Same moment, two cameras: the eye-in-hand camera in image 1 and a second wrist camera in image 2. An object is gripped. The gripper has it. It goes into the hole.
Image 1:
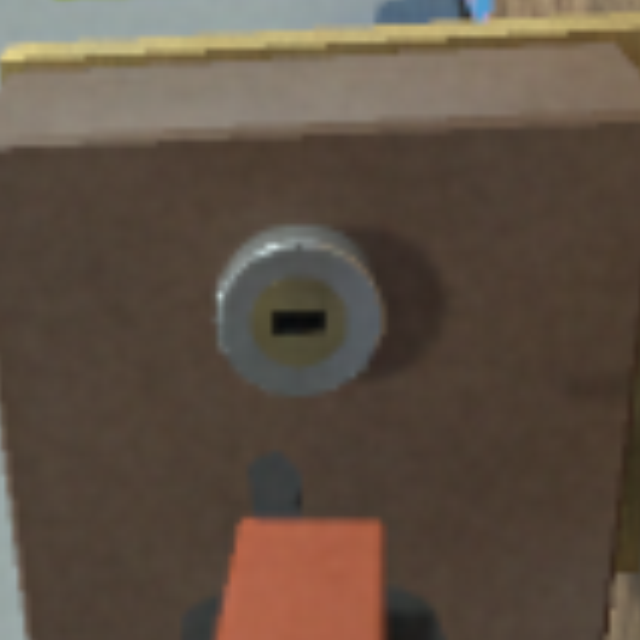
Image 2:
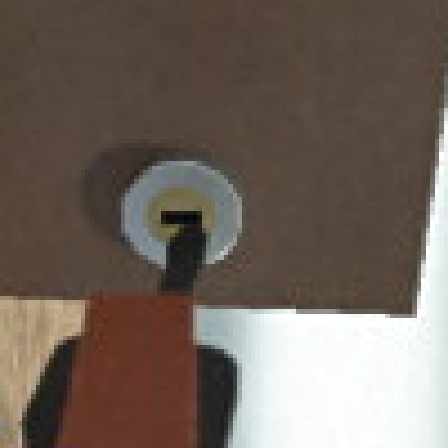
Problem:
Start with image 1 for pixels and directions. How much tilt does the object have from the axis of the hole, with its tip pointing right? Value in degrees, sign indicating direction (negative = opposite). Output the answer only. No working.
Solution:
-6
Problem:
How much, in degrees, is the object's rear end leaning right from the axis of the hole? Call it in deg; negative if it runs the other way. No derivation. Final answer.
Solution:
6
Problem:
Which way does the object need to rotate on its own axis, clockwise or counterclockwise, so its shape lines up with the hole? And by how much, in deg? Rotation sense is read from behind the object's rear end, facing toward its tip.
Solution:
Unclear from this view: probably between 19 degrees clockwise and 12 degrees counterclockwise. A closer look or another angle would help.
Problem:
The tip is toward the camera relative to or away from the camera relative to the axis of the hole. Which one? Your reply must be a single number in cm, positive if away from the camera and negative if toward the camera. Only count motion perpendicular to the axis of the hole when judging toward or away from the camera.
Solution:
0.85
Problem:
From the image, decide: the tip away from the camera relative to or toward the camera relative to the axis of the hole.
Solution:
Away
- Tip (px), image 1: (273, 461)
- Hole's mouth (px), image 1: (299, 322)
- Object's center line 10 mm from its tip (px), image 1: (281, 501)
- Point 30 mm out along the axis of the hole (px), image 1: (297, 435)
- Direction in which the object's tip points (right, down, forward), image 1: [0.01, -0.45, 0.89]
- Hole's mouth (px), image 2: (180, 217)
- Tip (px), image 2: (191, 229)
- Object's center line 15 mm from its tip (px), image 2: (174, 282)
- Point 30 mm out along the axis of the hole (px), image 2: (167, 309)
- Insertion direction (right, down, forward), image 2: [0.21, -0.49, 0.85]
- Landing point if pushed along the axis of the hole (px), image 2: (198, 173)
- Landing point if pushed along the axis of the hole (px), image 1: (277, 384)
